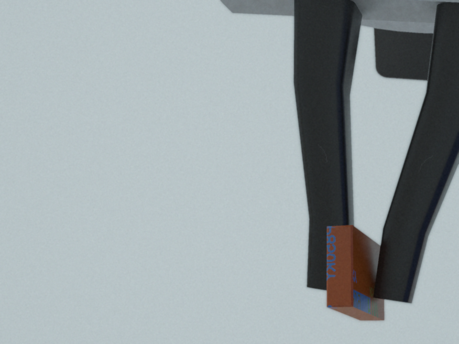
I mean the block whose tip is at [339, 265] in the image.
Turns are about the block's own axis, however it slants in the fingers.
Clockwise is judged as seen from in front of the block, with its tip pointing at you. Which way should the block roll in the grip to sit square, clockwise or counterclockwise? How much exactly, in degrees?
clockwise, 9°

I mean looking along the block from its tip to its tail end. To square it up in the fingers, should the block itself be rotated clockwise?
yes

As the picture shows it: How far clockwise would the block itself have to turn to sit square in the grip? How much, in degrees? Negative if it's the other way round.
+9

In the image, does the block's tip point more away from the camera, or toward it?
toward

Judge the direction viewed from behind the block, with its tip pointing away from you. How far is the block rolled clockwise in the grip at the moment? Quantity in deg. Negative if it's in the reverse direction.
+9
